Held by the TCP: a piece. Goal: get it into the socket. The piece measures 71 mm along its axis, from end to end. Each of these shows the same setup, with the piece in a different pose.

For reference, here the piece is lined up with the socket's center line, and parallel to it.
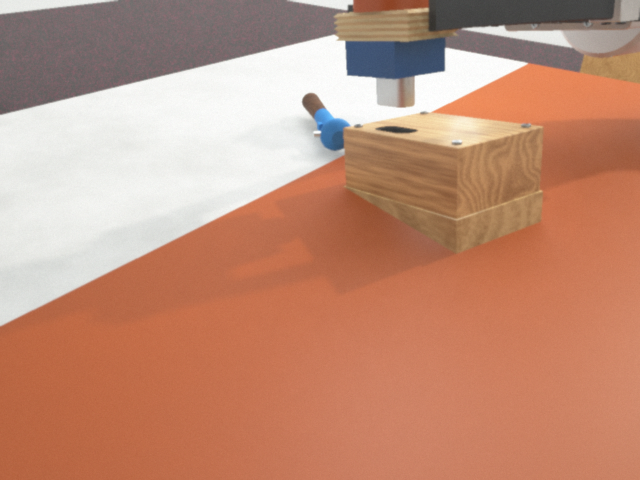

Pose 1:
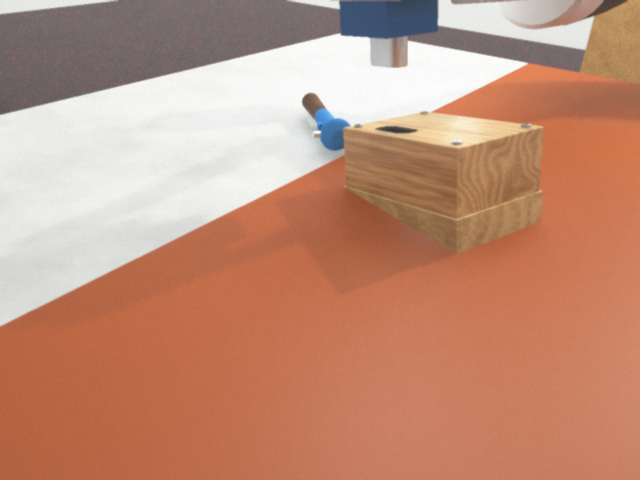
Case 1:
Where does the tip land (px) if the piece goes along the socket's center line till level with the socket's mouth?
(390, 126)
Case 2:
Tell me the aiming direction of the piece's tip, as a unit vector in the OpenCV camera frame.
[0.06, 0.92, 0.39]

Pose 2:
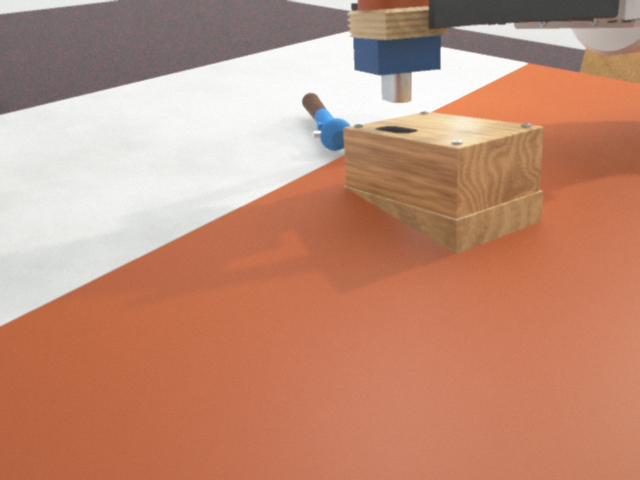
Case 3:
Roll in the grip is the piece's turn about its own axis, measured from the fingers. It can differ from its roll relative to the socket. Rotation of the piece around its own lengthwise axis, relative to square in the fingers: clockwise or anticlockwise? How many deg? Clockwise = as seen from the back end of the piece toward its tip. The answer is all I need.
Clockwise, 16.5 deg
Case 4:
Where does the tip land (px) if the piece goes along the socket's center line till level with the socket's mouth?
(397, 125)
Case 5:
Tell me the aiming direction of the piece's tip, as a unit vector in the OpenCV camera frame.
[0.06, 0.93, 0.35]
